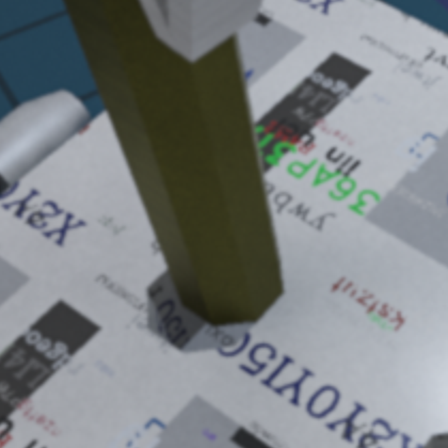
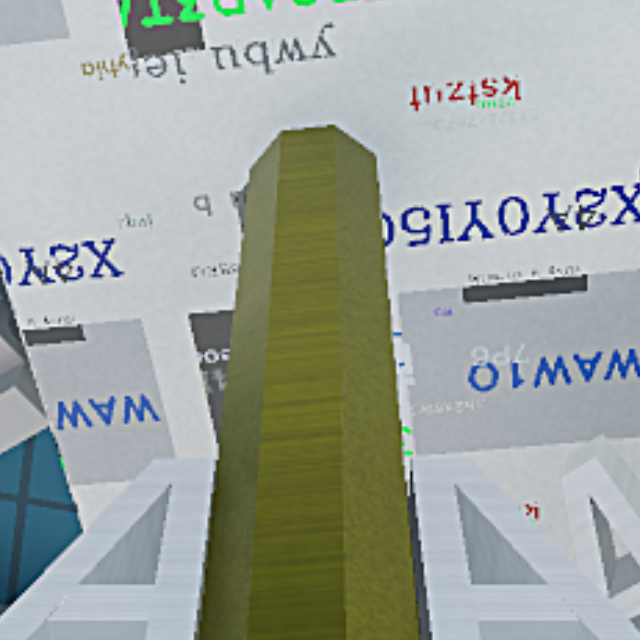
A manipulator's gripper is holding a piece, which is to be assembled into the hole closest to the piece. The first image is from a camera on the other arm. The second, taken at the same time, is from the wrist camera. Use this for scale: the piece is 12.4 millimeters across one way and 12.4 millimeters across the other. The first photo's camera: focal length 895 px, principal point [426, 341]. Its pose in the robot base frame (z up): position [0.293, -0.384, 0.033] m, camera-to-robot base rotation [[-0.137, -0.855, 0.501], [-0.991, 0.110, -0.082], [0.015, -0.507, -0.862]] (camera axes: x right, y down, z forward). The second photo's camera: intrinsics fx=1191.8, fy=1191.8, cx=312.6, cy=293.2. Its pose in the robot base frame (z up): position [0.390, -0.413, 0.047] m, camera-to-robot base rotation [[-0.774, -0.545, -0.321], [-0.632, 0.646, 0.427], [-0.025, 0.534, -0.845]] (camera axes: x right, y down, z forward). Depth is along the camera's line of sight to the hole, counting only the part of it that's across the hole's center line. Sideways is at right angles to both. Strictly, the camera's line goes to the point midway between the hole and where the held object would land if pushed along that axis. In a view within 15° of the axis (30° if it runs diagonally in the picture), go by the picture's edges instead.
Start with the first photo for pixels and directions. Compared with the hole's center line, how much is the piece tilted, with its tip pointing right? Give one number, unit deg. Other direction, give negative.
-1

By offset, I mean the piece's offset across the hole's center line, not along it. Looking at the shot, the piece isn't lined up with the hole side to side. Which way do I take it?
Left

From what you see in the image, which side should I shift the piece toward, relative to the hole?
The left

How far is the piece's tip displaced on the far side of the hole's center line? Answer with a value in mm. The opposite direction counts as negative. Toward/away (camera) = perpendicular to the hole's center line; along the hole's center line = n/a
+1

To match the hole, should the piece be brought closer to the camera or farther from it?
Closer

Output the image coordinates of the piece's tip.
[232, 281]

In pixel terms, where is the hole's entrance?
[206, 300]

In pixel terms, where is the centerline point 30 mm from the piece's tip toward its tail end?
[182, 106]

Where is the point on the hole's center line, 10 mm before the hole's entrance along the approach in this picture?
[188, 251]

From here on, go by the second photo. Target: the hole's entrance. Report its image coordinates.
[309, 215]

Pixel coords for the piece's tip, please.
[315, 184]

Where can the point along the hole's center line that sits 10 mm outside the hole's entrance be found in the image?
[306, 266]

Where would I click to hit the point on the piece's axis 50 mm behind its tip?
[313, 543]

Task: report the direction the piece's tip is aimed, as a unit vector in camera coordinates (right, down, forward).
[0.01, -0.53, 0.85]

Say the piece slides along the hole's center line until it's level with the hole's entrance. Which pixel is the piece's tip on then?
[316, 182]

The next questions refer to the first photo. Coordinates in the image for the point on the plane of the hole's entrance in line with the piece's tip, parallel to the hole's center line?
[233, 284]
